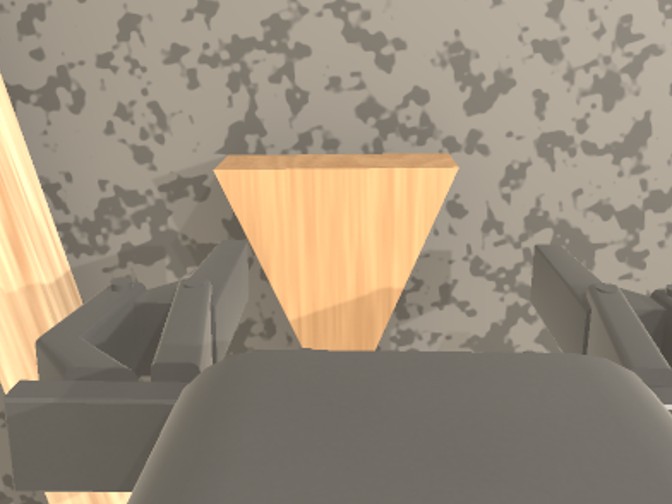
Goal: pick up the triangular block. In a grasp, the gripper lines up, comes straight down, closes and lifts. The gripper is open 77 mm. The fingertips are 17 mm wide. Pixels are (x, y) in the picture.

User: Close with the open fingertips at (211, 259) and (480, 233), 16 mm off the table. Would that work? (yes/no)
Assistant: yes
